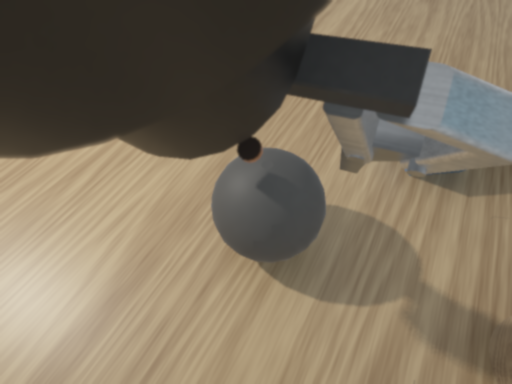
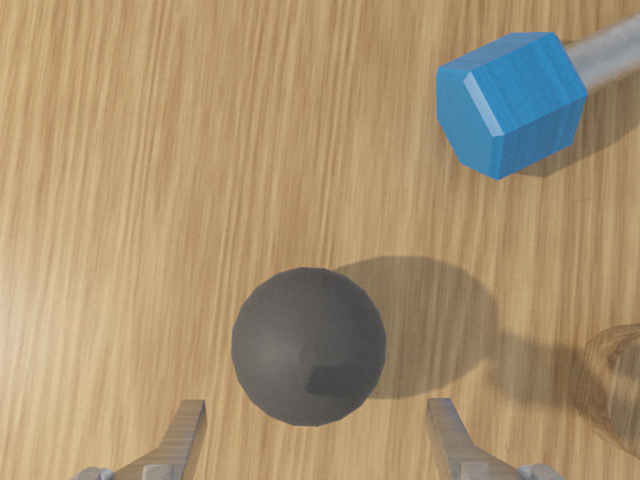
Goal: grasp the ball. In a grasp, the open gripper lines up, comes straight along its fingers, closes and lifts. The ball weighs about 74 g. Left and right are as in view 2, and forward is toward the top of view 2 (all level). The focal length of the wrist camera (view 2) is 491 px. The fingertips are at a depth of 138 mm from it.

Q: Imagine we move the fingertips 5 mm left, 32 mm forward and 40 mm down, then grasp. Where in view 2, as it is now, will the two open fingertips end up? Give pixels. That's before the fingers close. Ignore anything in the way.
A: [219, 294] and [387, 294]

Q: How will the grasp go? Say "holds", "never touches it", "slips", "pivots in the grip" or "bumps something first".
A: slips

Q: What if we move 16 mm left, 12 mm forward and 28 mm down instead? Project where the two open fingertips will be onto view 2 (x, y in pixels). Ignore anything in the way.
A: [176, 355] and [359, 354]

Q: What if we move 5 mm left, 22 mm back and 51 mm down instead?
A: [221, 437] and [384, 435]
